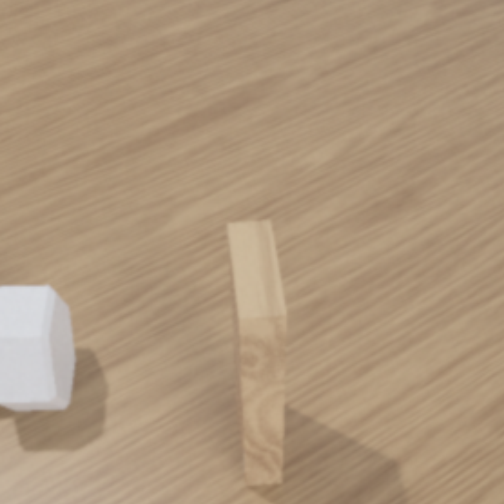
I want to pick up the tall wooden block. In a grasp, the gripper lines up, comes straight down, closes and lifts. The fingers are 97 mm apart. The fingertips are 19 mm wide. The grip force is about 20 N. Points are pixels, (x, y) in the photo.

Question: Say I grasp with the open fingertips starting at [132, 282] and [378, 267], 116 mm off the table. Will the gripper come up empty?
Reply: No
